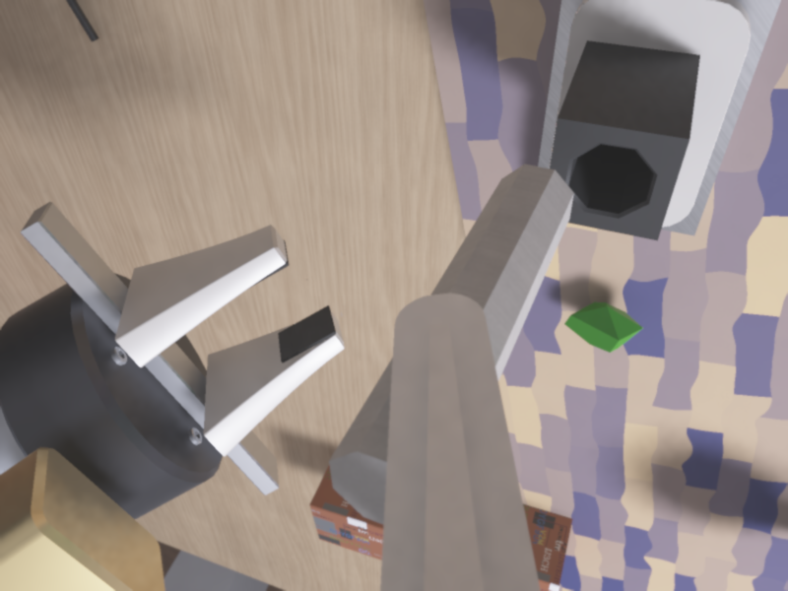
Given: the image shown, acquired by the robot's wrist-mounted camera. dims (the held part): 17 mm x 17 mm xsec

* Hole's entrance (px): (609,181)
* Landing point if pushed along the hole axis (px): (551,155)
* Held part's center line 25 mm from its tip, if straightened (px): (510,267)
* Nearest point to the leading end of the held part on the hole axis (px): (597,227)
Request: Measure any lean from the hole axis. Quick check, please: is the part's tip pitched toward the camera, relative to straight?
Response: No
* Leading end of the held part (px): (535,198)
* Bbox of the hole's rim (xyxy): [568, 146, 652, 214]
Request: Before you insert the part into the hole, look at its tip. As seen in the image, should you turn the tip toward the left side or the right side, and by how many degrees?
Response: The left side, 4 degrees
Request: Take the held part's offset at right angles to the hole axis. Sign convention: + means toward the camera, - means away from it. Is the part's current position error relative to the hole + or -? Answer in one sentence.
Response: The error is +.
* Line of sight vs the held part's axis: 34°
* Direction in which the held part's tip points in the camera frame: [0.41, -0.61, 0.68]
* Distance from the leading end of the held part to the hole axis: 16 mm
